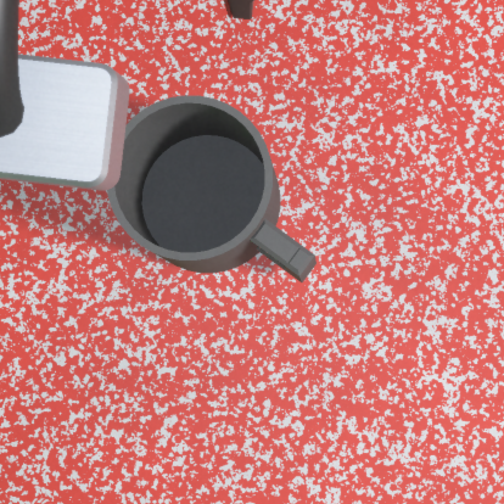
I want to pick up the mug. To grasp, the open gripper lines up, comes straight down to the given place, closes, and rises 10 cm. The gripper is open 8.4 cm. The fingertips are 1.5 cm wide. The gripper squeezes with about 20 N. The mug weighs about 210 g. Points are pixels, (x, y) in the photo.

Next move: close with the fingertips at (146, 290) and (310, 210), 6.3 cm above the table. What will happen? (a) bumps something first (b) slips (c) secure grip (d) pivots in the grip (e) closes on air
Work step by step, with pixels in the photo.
Way in: clear.
The fingers overlap it by 2.9 cm from their tips.
Width at the pads: 5.1 cm
Once gripped, the pads press on it head-on.
Weight: about 210 g
Center of mass: (211, 199), 2.7 cm horizontally from the middle of where it's gripped
The pads can hold that.
Answer: c
